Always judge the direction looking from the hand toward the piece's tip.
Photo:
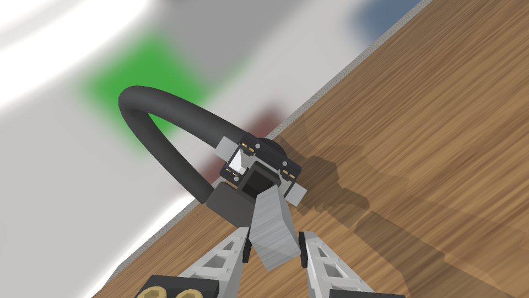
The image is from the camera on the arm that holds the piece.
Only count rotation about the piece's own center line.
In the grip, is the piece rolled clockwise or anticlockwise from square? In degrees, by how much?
31.9° anticlockwise
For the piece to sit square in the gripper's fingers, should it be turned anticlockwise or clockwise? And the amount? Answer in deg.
31.9° clockwise
